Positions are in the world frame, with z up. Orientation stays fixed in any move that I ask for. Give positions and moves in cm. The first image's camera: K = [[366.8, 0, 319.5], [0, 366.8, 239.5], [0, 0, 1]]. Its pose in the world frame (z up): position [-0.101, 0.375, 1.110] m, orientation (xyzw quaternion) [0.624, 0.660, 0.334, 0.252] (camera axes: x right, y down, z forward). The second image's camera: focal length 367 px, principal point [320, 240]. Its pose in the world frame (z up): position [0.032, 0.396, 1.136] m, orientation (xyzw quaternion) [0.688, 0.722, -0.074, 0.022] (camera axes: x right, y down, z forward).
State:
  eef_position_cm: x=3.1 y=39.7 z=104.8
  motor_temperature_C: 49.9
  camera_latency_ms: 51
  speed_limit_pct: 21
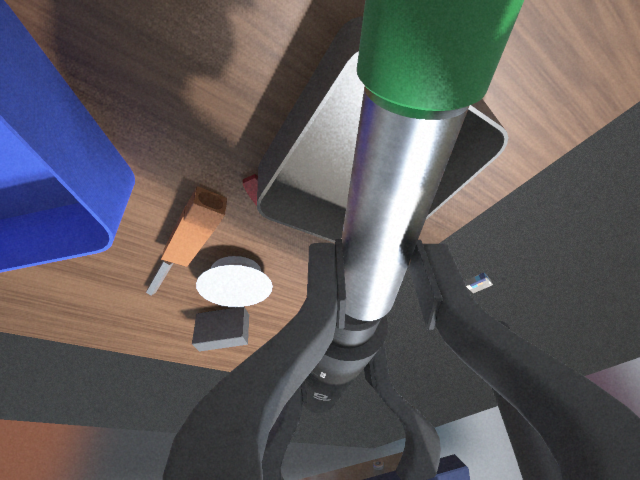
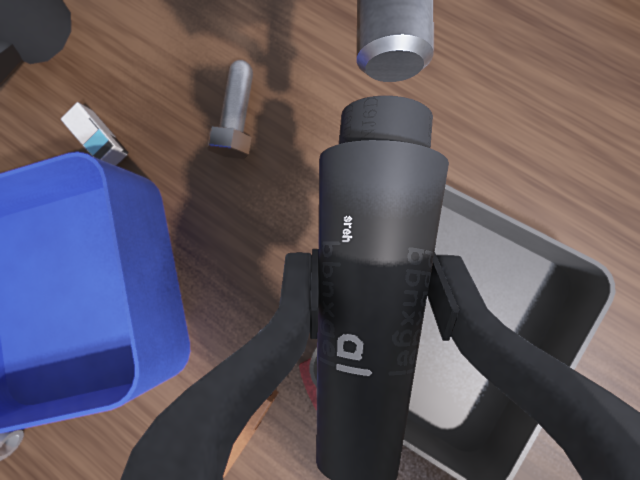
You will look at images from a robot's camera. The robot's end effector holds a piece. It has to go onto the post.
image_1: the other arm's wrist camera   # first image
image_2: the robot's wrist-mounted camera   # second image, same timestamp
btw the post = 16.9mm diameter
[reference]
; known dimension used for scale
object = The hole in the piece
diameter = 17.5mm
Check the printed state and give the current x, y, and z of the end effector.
x=3.1 y=39.7 z=104.8
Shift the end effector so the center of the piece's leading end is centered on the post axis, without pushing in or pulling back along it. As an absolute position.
x=3.1 y=39.9 z=105.3
